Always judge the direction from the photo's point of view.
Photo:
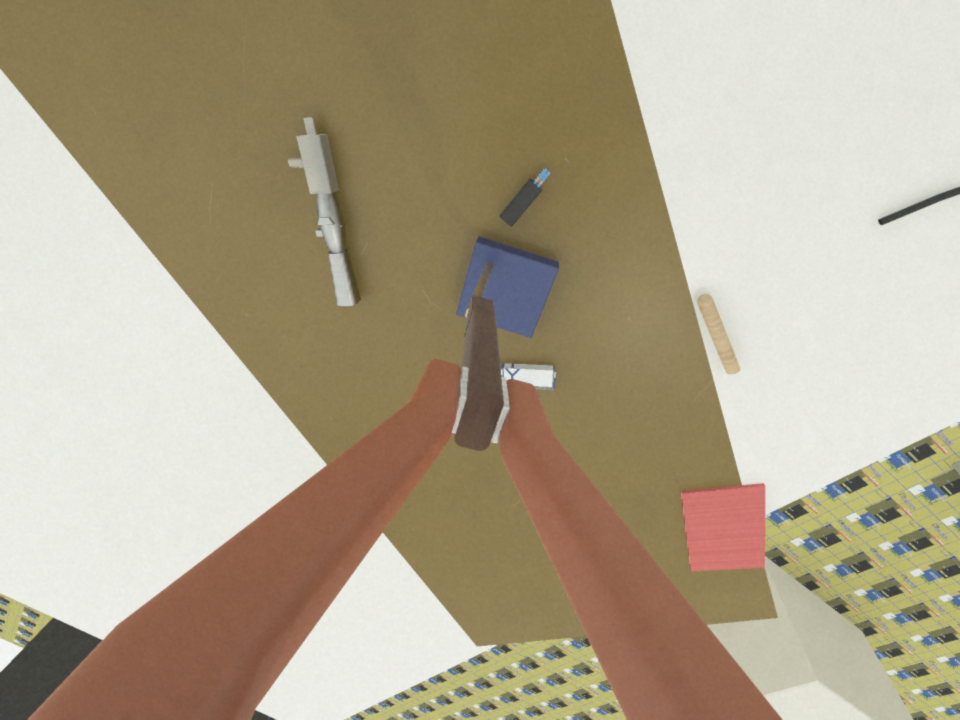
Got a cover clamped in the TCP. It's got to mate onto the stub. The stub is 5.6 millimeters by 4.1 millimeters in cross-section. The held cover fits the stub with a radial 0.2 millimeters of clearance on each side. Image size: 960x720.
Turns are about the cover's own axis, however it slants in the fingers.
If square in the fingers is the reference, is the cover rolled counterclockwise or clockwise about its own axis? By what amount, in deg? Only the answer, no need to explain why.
0 degrees
